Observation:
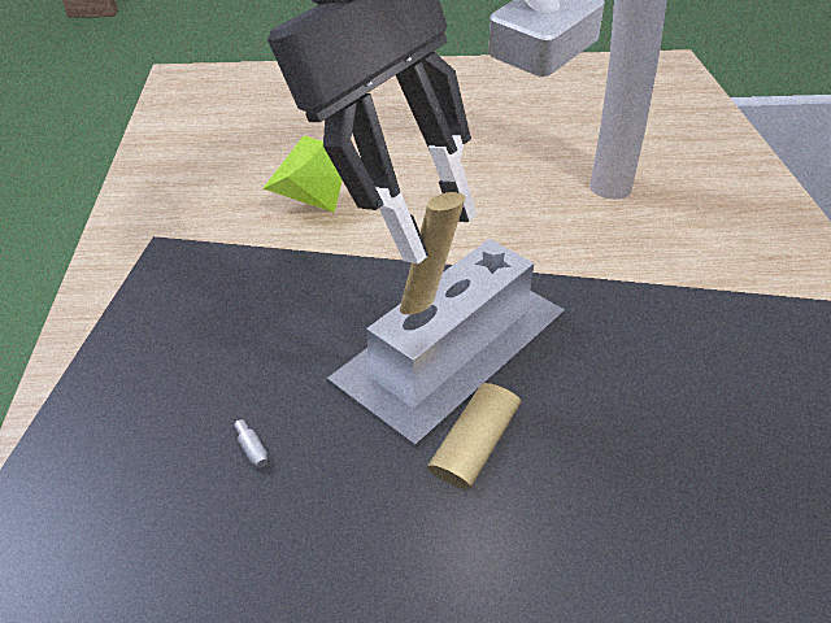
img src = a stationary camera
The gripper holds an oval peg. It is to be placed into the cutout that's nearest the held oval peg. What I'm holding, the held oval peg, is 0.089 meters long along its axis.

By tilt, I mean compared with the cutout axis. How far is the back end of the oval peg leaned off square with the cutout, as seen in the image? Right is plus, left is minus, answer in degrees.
12°
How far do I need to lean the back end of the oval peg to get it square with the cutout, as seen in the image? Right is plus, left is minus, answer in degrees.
-12°
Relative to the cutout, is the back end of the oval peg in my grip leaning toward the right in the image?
Yes
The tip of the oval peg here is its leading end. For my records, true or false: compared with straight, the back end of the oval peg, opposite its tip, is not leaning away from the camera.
False
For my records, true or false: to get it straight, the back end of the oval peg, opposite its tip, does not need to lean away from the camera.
True
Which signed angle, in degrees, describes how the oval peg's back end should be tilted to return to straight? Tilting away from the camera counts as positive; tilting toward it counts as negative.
-4°
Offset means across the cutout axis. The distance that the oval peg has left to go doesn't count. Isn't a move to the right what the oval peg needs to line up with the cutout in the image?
Yes
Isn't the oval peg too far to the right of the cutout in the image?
No
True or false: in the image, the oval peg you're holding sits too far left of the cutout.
True
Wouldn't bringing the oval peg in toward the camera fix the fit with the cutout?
No
